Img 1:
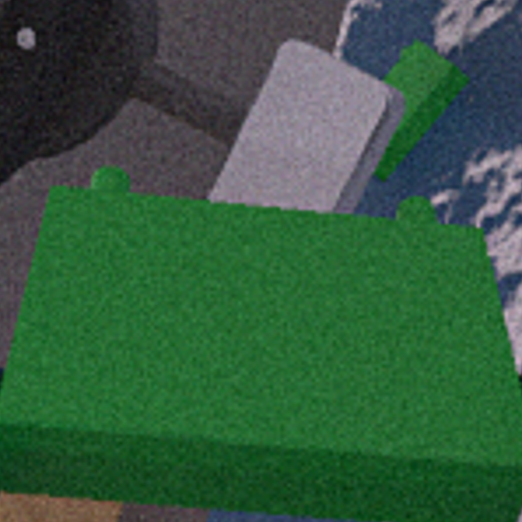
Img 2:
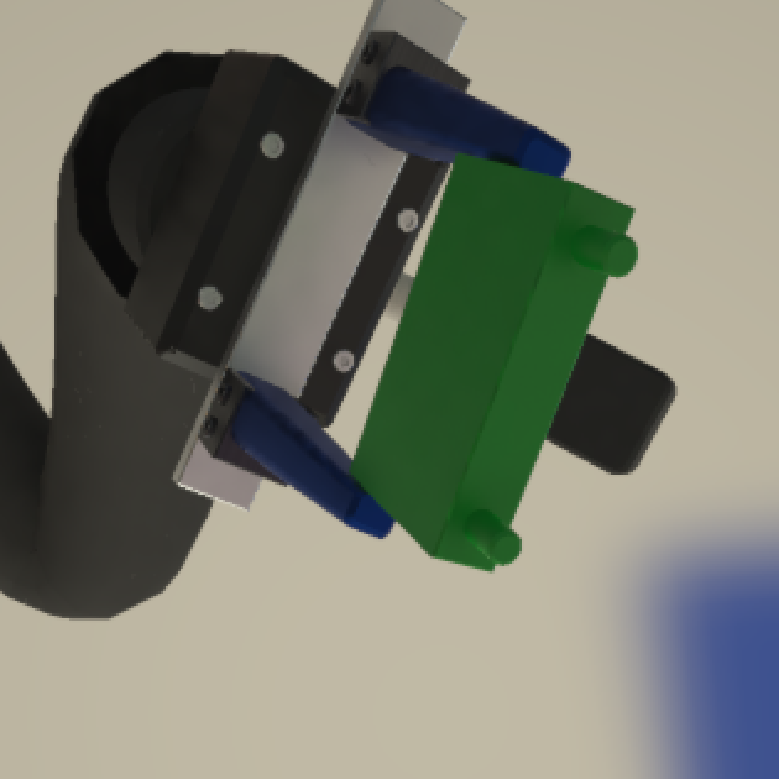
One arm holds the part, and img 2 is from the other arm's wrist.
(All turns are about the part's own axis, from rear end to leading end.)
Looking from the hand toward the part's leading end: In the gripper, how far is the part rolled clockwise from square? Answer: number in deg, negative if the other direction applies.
7

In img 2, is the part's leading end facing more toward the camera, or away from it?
Toward

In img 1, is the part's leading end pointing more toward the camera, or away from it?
Away

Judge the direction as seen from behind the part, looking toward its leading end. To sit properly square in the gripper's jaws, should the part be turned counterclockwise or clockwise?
Counterclockwise

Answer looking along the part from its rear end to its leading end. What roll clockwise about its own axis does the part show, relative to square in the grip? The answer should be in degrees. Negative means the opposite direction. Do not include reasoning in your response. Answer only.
7
